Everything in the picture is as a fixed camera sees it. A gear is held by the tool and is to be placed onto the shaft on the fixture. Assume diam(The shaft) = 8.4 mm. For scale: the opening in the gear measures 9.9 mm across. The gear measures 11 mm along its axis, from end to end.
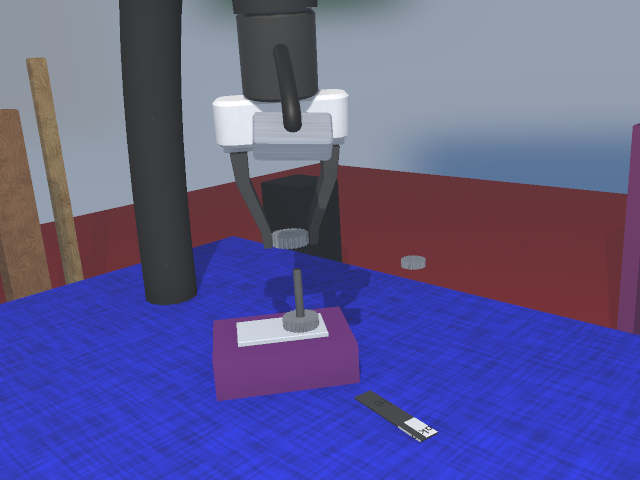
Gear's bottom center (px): [290, 243]
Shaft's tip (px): [296, 269]
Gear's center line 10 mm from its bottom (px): [289, 234]
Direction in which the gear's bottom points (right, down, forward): [0.06, 0.96, 0.28]
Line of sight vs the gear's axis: 74°
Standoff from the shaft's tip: 28.7 mm
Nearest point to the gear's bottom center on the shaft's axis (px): [295, 242]
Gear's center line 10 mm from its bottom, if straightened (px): [289, 234]
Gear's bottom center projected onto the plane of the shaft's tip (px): [292, 270]

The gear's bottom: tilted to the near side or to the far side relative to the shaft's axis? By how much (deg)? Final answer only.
0°

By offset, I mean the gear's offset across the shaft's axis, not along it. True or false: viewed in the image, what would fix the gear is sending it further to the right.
True

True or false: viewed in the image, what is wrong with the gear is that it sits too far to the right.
False

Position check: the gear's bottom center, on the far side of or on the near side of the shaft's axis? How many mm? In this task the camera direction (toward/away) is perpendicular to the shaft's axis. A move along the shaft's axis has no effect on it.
Hard to tell from this view: probably between 7.0 mm to the near side and 7.0 mm to the far side. I'd look again from closer, or from another side.
